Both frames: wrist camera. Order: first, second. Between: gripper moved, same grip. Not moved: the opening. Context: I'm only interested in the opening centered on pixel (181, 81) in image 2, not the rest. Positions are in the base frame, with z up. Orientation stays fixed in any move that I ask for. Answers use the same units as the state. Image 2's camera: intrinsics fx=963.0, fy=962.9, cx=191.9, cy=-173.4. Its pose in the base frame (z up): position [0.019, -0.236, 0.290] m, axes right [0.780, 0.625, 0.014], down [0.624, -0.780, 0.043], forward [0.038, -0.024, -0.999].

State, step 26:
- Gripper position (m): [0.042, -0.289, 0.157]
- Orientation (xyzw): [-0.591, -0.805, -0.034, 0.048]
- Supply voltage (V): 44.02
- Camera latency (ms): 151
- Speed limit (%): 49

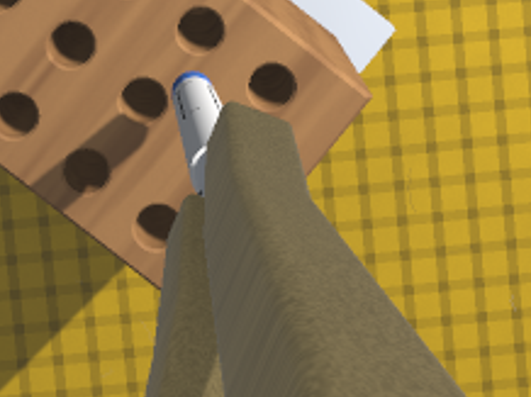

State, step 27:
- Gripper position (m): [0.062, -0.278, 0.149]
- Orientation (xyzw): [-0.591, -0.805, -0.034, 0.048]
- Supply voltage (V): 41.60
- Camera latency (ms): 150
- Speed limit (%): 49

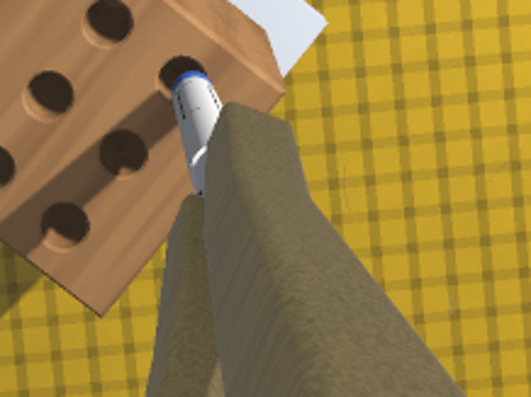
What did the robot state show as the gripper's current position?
[0.062, -0.278, 0.149]

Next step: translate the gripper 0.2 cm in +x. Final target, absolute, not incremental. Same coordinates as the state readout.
[0.064, -0.278, 0.149]

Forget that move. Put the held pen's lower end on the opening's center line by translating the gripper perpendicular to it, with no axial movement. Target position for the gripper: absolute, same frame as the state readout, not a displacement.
[0.060, -0.279, 0.149]

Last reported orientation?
[-0.591, -0.805, -0.034, 0.048]

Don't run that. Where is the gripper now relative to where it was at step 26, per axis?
[0.020, 0.011, -0.008]
